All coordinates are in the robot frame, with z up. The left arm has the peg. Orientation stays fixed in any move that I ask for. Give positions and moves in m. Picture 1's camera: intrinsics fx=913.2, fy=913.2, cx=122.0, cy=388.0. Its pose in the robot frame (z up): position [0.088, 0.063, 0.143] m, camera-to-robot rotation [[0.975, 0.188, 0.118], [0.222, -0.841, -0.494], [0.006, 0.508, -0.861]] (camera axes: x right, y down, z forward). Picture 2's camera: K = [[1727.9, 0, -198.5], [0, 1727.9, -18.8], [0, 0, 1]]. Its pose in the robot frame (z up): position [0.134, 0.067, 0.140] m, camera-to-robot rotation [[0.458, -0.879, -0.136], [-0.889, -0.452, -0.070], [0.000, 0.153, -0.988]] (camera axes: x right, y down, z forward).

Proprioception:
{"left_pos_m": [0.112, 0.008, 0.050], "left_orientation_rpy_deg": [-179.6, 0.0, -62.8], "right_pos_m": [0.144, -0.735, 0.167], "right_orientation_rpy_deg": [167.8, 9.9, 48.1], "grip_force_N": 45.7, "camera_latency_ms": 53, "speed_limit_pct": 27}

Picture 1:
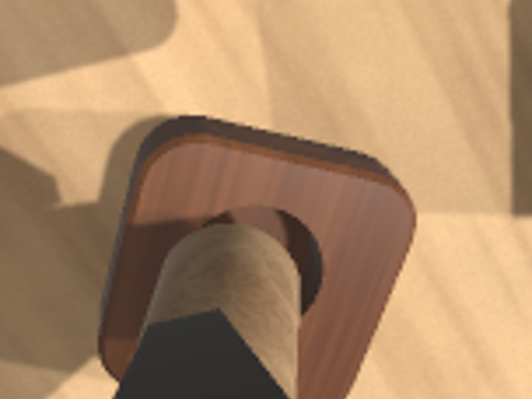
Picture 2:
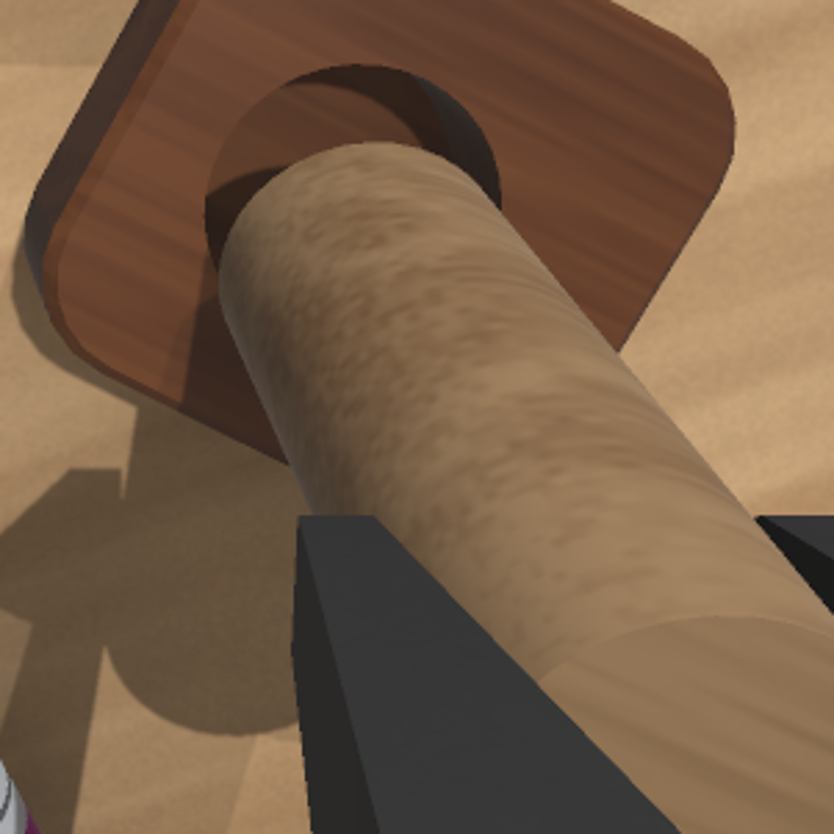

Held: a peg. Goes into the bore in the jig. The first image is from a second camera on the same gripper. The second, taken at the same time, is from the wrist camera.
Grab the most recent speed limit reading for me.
27%
